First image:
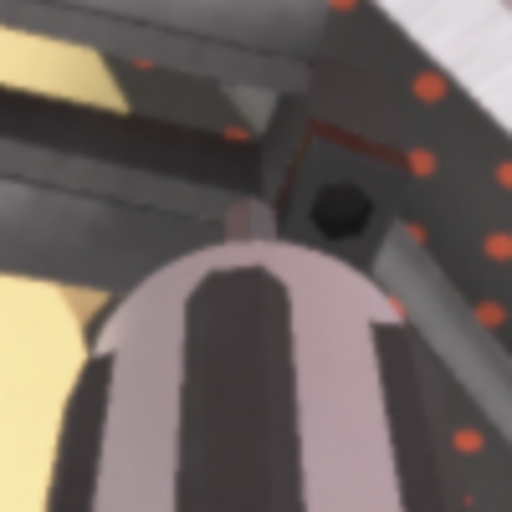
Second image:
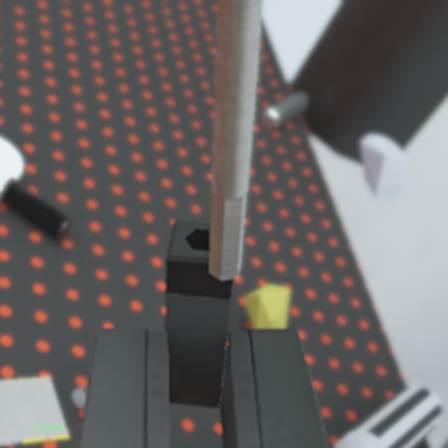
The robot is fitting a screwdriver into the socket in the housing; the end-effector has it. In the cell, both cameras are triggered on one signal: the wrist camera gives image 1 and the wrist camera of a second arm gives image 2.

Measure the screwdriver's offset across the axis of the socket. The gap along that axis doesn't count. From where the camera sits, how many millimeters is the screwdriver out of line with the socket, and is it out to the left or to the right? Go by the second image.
2 mm, to the right
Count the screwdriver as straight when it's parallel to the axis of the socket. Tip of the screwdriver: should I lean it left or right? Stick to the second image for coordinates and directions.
Left.
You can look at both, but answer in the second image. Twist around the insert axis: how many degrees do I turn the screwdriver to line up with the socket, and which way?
21°, clockwise
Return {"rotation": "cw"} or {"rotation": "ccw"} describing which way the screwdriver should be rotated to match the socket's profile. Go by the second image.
{"rotation": "cw"}
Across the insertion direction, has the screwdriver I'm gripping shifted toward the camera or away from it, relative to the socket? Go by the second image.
It has shifted toward the camera.
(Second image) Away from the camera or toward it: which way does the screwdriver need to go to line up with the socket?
away
